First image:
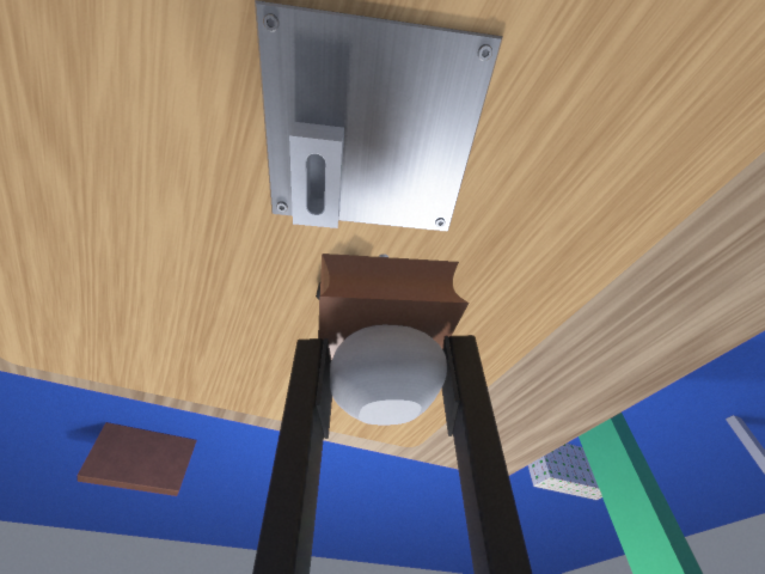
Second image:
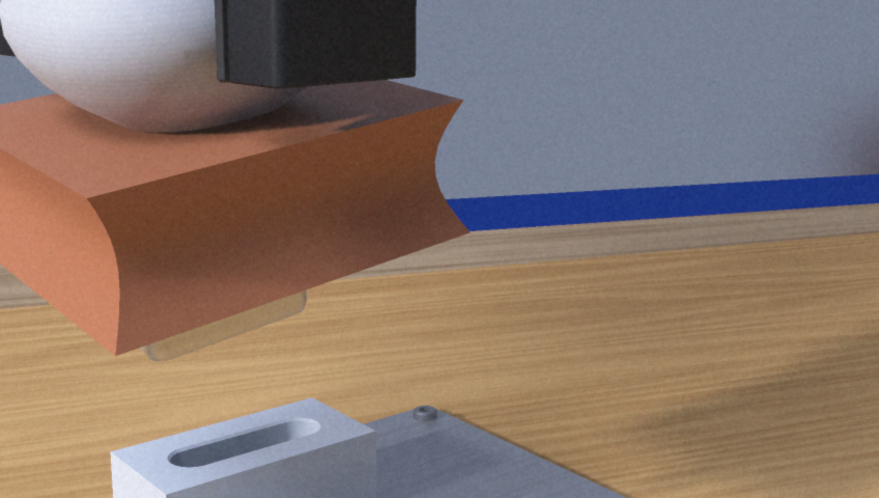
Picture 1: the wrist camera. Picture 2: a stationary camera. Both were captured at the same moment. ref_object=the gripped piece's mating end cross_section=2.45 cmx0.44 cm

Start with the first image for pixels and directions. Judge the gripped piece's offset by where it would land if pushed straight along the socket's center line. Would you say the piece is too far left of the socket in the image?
No
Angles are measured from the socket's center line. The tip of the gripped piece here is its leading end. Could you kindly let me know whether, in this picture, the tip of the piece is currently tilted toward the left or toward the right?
The tip is tilted toward the left.
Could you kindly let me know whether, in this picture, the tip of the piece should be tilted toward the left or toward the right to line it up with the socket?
The tip should be tilted toward the right.
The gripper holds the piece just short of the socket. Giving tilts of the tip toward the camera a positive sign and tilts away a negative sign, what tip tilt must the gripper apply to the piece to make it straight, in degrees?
-8°
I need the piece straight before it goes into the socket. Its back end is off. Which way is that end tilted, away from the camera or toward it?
Away from the camera.
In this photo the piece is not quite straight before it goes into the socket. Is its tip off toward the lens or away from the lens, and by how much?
Toward the lens, 8°
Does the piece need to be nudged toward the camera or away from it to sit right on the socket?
Toward it
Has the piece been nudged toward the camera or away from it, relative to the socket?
Away from it
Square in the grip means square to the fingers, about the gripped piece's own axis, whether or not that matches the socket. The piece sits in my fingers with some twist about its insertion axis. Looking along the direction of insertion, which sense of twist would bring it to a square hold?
Counterclockwise
